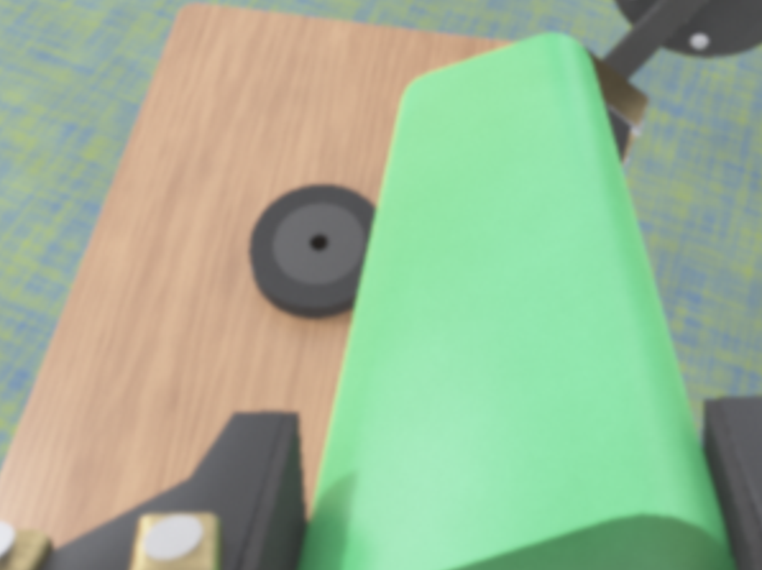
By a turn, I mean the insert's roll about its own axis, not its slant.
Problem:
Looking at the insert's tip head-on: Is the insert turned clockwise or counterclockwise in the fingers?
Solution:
Clockwise
